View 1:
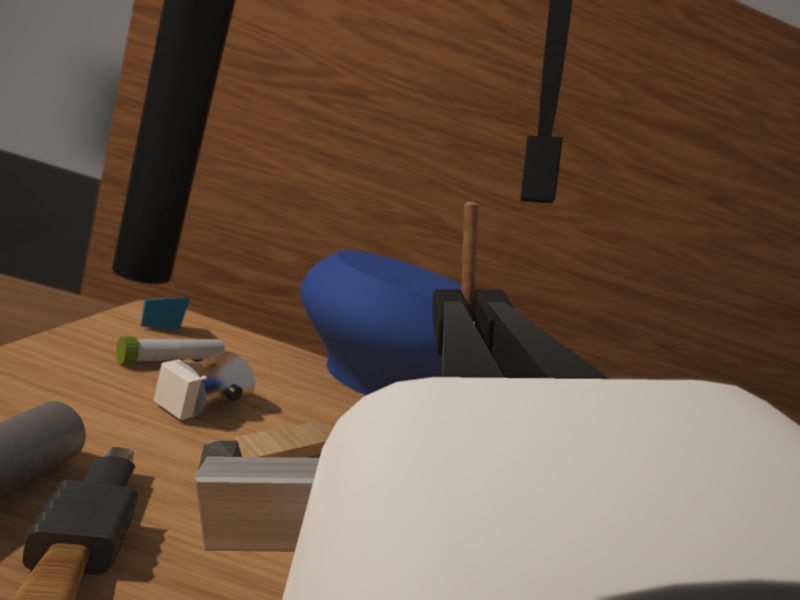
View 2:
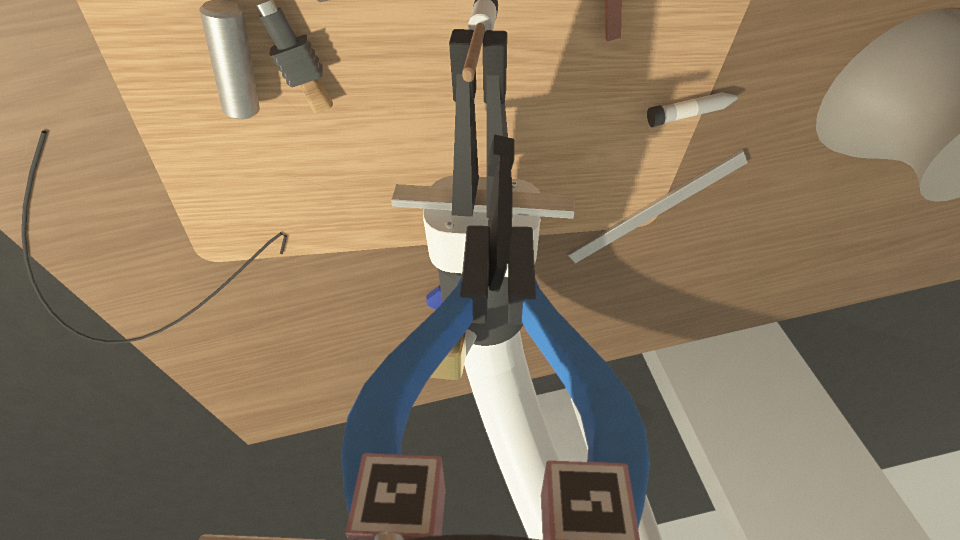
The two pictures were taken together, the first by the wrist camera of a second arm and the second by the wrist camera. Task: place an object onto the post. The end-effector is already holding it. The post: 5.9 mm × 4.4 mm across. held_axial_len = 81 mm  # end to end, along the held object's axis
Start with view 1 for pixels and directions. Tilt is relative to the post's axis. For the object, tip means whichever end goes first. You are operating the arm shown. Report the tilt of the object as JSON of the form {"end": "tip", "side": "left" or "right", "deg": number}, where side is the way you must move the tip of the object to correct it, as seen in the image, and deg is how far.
{"end": "tip", "side": "right", "deg": 3}
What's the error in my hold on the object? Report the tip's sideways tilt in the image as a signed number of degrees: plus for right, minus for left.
-3°
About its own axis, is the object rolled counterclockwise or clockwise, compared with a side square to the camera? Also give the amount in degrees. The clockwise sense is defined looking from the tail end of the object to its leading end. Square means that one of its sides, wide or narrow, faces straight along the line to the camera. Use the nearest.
2° counterclockwise
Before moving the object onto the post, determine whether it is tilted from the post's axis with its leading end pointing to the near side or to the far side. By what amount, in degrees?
5° to the near side
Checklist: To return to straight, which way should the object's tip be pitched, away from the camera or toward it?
The tip should be pitched 5° away from the camera.
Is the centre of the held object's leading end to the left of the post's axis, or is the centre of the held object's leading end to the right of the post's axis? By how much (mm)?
19.0 mm right
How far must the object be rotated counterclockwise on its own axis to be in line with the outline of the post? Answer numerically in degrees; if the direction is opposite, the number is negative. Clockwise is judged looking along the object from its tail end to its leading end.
13
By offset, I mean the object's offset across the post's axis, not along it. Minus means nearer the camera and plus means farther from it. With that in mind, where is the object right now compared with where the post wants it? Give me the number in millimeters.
-27.5 mm
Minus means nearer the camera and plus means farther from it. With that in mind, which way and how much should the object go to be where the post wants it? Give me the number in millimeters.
+27.5 mm
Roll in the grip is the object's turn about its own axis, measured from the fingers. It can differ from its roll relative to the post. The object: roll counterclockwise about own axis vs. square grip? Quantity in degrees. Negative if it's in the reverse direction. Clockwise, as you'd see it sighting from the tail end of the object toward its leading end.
-13
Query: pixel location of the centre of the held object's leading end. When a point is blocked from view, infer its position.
[536, 201]
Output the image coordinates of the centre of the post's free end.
[471, 202]
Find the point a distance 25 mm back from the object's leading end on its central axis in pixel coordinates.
[548, 104]
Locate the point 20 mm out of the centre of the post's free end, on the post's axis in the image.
[474, 138]
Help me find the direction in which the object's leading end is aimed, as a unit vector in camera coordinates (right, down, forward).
[-0.08, 0.99, 0.14]
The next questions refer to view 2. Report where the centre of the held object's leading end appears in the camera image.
[501, 146]
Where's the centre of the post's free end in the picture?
[467, 75]
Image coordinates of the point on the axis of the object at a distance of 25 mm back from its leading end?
[500, 179]
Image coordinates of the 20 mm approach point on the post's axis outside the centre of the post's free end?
[460, 103]
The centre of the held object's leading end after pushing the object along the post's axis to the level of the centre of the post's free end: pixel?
[501, 145]
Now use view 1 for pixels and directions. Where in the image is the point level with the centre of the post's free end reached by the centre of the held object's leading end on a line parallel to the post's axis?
[536, 206]
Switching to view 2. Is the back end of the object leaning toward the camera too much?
Yes
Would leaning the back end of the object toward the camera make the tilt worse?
Yes
